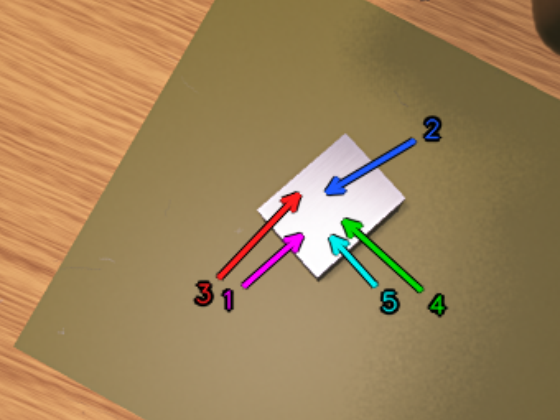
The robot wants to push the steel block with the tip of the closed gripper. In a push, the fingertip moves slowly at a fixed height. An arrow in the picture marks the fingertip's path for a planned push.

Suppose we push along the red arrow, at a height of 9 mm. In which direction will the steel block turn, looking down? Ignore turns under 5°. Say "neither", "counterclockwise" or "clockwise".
clockwise
